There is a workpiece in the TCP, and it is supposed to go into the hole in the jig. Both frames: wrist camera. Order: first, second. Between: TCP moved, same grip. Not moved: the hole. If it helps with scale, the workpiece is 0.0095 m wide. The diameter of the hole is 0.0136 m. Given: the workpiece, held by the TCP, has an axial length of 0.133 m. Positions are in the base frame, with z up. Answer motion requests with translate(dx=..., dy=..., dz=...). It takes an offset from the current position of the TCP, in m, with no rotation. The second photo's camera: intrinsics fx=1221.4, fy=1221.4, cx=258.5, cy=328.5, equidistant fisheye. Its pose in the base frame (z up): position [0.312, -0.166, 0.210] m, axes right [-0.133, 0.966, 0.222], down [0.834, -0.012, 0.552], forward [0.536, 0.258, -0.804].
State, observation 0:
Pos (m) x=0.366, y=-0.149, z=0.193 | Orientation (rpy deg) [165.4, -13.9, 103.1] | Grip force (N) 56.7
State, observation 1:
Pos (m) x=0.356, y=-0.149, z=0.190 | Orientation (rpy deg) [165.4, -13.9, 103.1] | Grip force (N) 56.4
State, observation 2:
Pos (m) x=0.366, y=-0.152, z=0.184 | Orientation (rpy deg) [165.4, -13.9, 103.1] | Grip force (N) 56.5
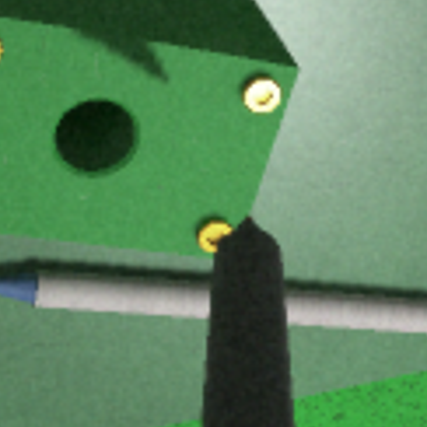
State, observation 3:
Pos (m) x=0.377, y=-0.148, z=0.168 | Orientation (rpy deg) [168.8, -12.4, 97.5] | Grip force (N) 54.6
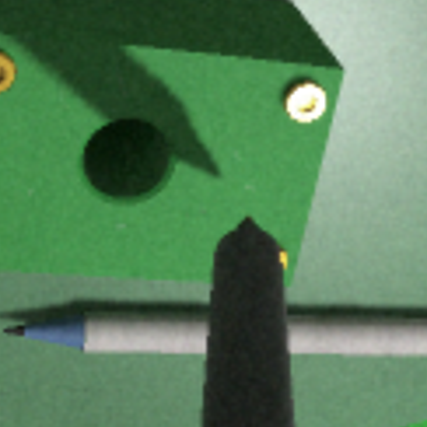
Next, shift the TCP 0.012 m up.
translate(dx=0.000, dy=0.000, dz=0.012)

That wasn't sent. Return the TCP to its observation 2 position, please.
translate(dx=-0.011, dy=-0.004, dz=0.016)
